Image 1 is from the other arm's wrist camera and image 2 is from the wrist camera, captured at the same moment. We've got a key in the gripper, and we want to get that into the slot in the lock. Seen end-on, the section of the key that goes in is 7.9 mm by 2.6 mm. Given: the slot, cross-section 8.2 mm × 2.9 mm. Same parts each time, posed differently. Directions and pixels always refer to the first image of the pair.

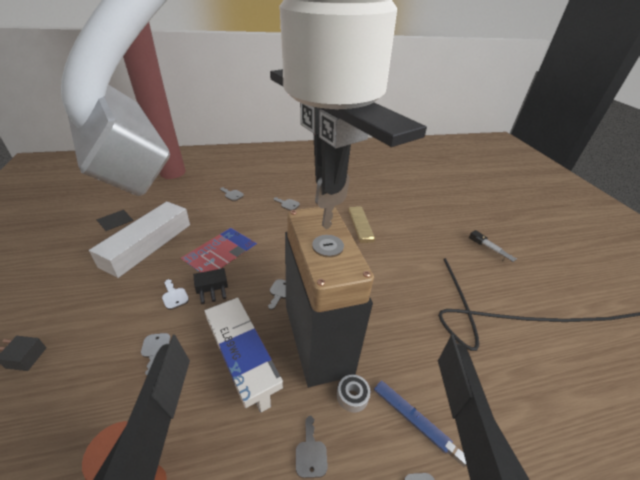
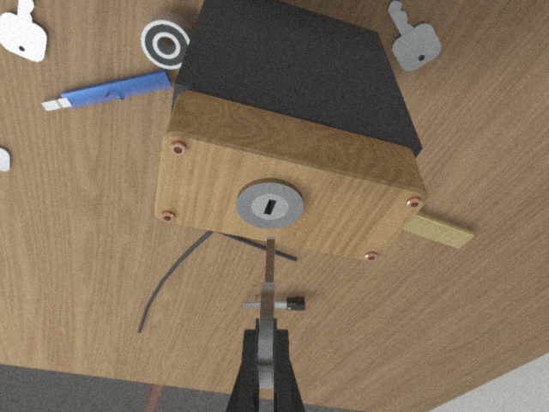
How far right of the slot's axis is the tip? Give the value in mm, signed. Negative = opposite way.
-2.5
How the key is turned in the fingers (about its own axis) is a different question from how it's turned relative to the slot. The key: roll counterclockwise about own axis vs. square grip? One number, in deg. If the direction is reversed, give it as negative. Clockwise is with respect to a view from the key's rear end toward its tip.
0
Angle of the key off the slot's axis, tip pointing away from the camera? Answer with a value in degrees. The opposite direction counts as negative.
-1

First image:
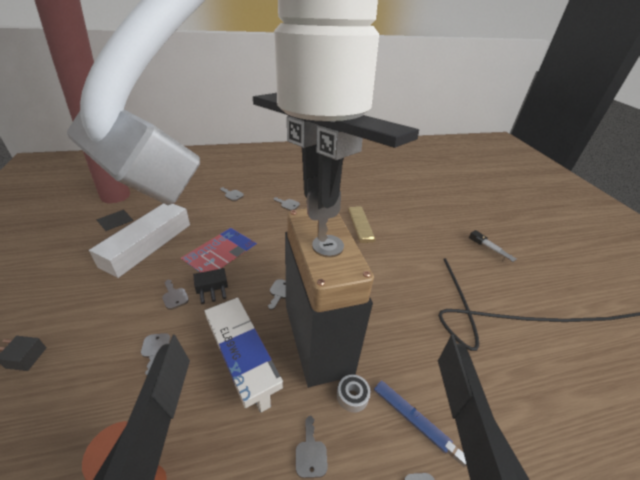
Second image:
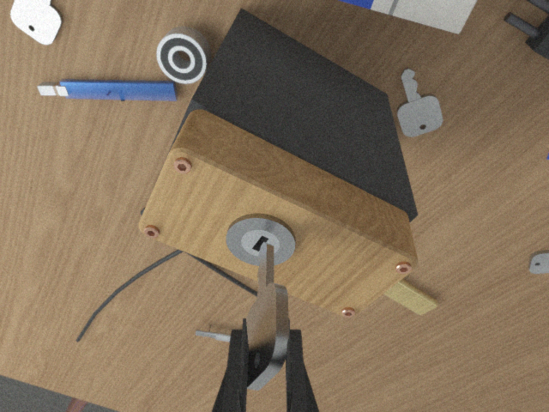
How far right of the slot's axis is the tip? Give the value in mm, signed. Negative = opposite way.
-4.6
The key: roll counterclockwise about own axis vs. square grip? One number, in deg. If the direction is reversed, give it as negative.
-24
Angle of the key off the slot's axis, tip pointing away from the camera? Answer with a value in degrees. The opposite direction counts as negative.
-6

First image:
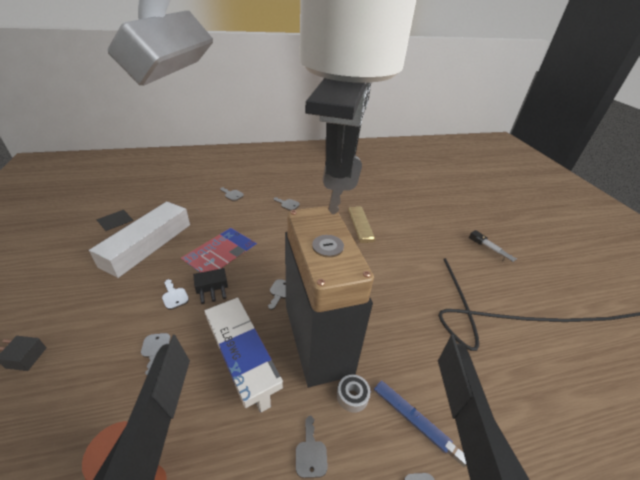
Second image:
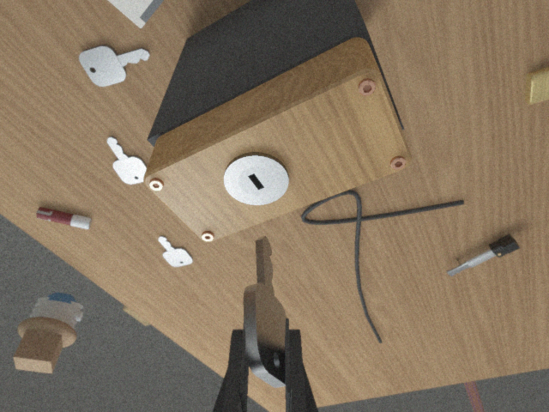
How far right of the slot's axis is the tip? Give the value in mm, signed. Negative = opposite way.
+1.2
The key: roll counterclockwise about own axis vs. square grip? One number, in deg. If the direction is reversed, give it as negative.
+23
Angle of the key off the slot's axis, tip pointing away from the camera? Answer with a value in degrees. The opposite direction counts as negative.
-3
